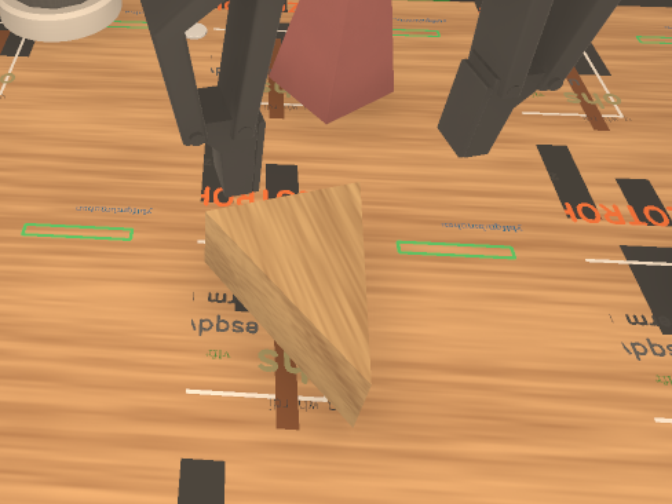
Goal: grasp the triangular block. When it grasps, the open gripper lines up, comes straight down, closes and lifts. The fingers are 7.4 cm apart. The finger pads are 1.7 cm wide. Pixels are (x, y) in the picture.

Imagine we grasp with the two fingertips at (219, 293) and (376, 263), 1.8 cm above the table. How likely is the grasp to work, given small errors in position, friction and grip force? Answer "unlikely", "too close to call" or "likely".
likely
